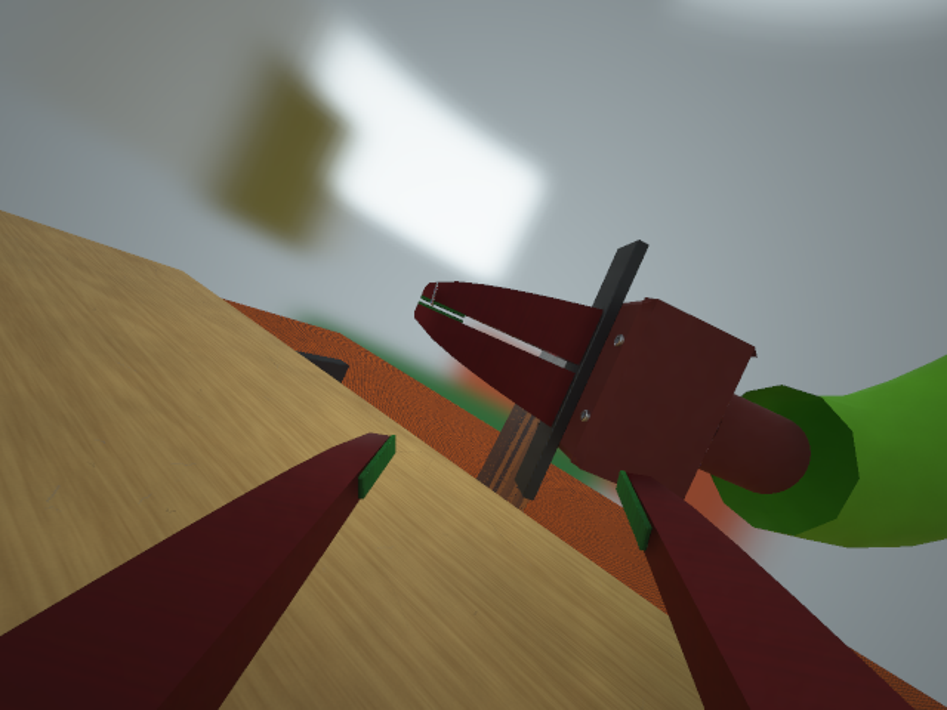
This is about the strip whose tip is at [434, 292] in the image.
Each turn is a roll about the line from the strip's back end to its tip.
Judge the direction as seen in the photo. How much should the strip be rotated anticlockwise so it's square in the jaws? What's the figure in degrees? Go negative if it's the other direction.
-7
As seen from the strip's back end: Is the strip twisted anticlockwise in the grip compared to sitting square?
no
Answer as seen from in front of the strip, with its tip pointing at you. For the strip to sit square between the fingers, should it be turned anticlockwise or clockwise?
clockwise
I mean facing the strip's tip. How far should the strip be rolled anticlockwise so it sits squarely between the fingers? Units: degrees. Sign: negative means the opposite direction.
-7
